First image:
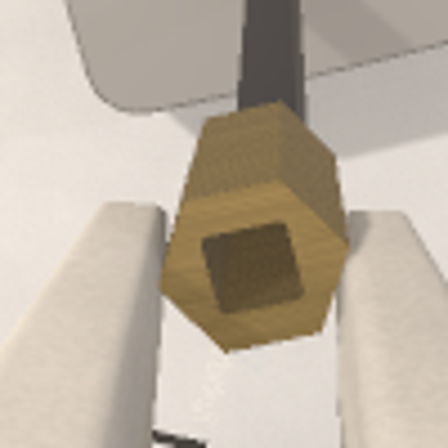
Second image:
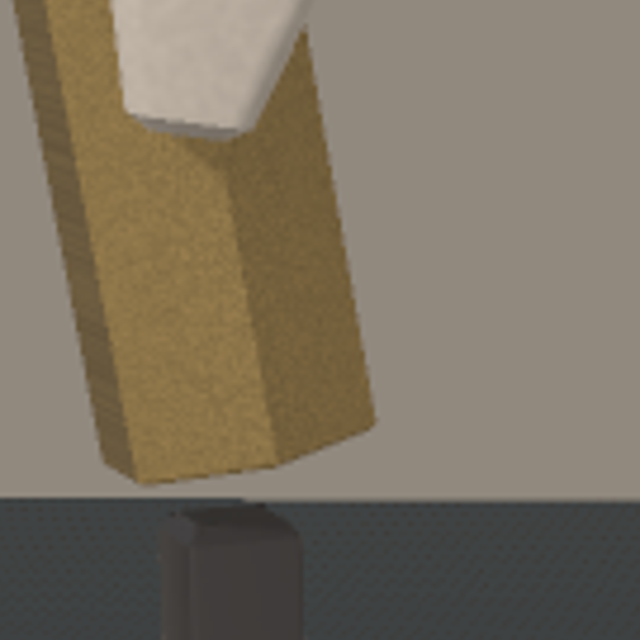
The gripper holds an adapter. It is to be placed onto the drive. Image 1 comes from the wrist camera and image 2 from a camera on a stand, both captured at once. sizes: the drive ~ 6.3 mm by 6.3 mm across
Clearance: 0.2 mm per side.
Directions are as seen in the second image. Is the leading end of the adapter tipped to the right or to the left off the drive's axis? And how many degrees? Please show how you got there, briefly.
Leading end at [238, 448]
10 mm back along its center line: [204, 265]
If it were straight, that would be at [234, 261]
The difference has a component of 29.5 px to the left
At about 19.19 px/mm, that's 29.5 / 19.19 = 1.5 mm
Its rear end leans asin(1.5 / 10) = 9° that way, so its leading end points to the right
Final answer: Right, 9°
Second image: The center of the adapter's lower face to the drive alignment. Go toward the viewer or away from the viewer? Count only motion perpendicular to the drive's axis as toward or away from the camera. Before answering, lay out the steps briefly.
The second image: leading end at [238, 448], drive at [229, 515]
The first image: leading end at [259, 171], drive at [272, 151]
Let g be the gap along the axis, d the offset away from the second image's camera, and s the offset to the right in the second image
s ≈ 0.6 mm
In the second image it looks 3.5 mm out along the axis: 0.98 g + 0.2 d = 3.5
In the first image it looks -1.3 mm across the axis (right is positive): 1.0 d - 0.02 s = -1.3
Solving: g = 3.8 mm, d = -1.3 mm
Final answer: Away
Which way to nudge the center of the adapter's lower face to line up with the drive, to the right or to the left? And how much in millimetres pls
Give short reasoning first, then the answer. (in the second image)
Leading end at [238, 448], drive at [229, 515]
Gap along the axis ≈ 3.8 mm
Pushed straight on, it lands at [240, 519]
Its miss has a component of 10.9 px to the right
Scale that way ≈ 18.87 px/mm
Offset = 10.9 / 18.87 = 0.6 mm
Final answer: Left, 0.6 mm
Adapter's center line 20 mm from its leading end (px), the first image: [255, 230]
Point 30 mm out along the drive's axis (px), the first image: [271, 292]
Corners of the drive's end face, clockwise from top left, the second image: [168, 510], [263, 501], [291, 519], [195, 528]
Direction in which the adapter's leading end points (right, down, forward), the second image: [0.22, 0.94, 0.27]
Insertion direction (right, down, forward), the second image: [0.07, 0.95, 0.29]
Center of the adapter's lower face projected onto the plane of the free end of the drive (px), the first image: [259, 156]
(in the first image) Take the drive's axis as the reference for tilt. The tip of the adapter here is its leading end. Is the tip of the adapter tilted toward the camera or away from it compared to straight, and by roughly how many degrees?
Away from the camera, 9°
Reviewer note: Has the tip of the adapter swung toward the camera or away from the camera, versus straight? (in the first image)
The tip has swung 9° away from the camera.
